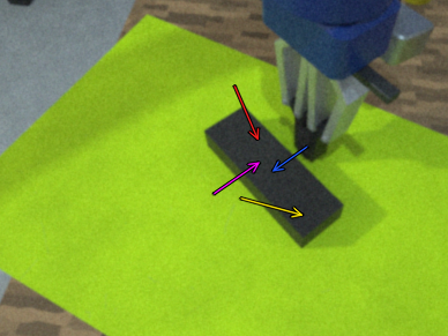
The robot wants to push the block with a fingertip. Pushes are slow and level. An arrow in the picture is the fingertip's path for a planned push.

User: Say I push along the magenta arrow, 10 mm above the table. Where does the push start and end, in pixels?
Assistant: From (214, 193) to (258, 163)

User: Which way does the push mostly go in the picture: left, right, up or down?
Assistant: right

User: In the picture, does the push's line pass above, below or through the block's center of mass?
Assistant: Above it

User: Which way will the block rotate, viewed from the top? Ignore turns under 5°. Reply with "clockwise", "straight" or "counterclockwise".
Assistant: clockwise
